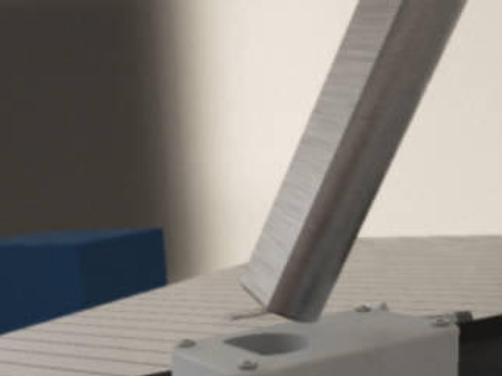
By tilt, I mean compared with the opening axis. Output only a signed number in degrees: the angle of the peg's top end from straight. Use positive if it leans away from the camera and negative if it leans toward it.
-1.5
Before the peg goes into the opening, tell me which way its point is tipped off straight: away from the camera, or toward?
Away
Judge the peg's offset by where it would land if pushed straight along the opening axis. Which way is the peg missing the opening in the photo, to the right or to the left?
It's missing it to the right.
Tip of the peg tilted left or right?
Left
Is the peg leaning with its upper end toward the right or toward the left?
Its upper end is leaning toward the right.
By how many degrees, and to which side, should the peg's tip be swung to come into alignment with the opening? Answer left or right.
25.8 degrees, right
